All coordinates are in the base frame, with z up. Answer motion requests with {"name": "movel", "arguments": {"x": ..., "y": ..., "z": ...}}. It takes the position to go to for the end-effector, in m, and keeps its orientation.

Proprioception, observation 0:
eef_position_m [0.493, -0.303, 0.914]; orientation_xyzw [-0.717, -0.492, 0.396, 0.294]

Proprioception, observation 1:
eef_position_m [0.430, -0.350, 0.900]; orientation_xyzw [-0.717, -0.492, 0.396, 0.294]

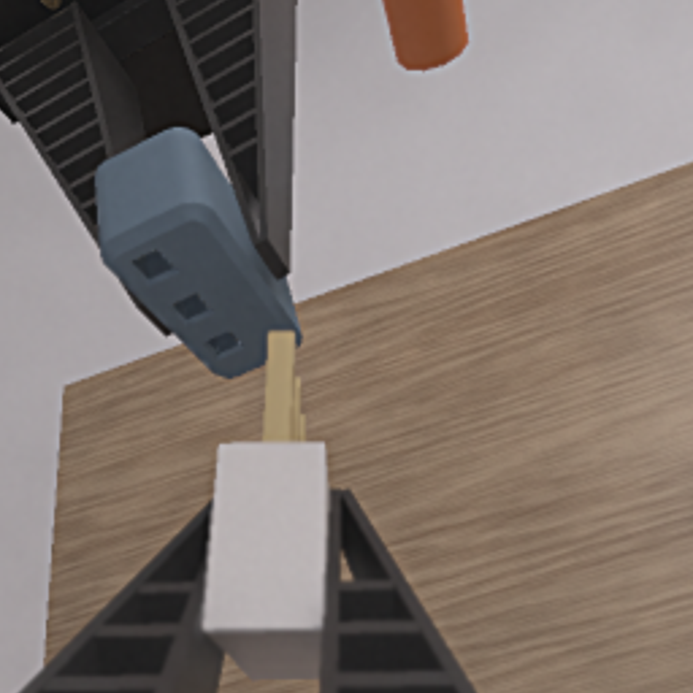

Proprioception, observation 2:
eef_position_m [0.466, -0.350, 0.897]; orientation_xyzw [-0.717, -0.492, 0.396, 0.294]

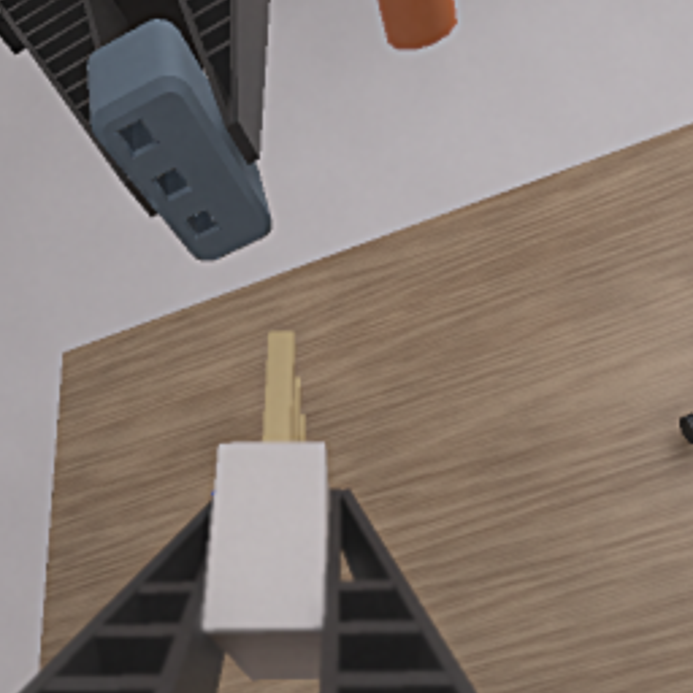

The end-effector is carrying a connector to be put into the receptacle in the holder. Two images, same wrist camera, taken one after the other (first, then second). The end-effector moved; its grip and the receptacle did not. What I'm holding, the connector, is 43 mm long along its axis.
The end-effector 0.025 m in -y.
{"name": "movel", "arguments": {"x": 0.466, "y": -0.375, "z": 0.897}}

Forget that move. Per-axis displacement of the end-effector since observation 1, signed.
[0.036, 0.000, -0.003]
